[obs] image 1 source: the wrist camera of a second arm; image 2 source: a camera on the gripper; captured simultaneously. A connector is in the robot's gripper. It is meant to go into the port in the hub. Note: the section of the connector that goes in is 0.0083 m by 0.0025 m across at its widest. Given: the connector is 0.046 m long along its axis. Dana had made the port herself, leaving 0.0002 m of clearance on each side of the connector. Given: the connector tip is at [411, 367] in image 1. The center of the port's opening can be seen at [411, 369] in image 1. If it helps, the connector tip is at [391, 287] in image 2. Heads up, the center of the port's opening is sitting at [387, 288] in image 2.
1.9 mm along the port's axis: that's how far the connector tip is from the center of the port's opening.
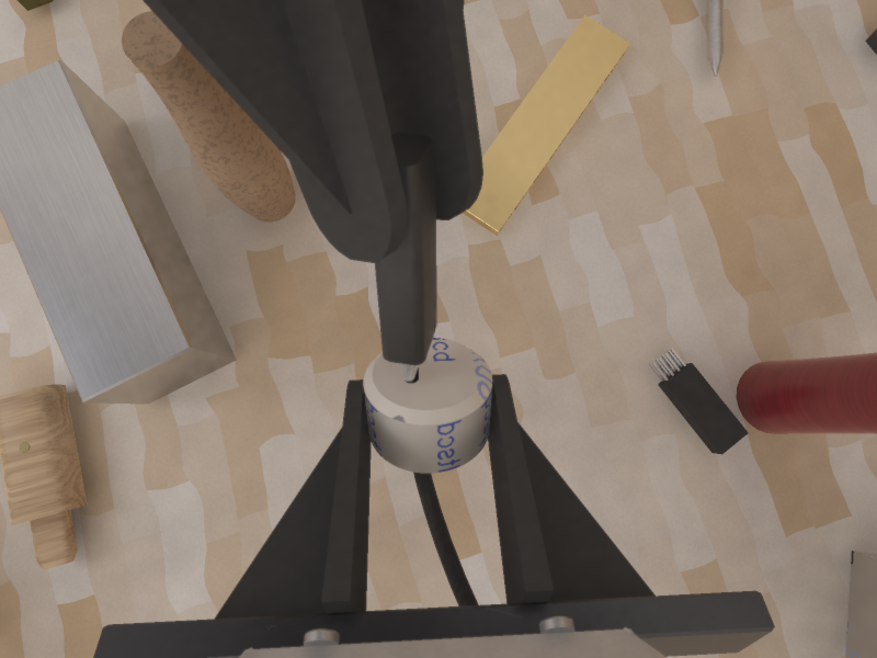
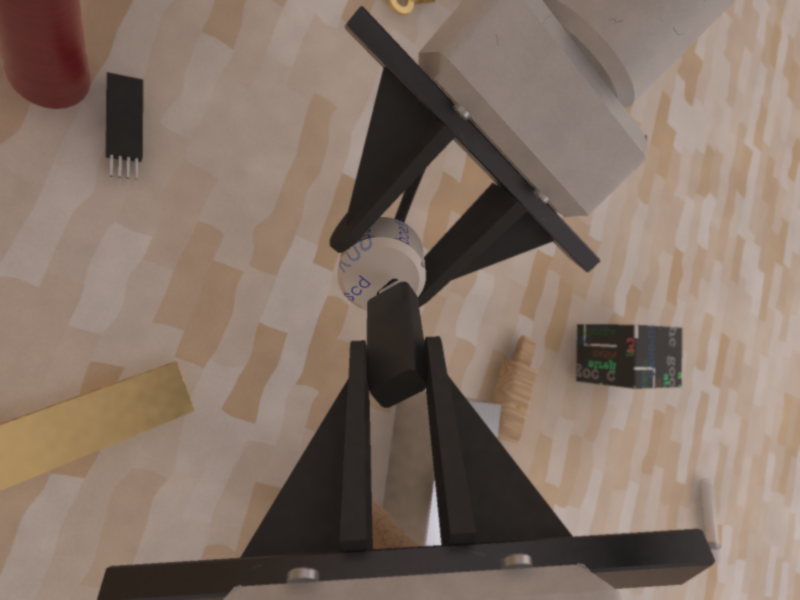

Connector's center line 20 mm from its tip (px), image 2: [394, 325]
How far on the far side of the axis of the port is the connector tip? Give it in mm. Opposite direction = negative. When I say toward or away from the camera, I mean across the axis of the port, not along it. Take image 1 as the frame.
-2
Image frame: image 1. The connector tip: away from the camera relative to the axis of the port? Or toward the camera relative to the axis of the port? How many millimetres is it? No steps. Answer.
2 mm toward
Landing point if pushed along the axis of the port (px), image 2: [391, 284]
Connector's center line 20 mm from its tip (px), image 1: [408, 287]
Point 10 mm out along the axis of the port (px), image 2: [387, 307]
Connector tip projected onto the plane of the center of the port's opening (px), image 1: [412, 374]
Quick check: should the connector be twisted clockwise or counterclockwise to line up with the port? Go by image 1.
counterclockwise
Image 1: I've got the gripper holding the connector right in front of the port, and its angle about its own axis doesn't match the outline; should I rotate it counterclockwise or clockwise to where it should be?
Rotate it 14° counterclockwise.
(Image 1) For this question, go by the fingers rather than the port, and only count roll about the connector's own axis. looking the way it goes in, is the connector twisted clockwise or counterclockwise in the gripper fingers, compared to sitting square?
counterclockwise
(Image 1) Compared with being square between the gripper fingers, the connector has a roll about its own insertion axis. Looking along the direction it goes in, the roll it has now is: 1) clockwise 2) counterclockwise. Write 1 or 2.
2
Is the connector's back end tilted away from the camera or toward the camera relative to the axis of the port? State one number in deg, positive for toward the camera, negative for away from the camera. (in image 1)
3
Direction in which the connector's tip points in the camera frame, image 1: [0.00, 0.77, 0.64]
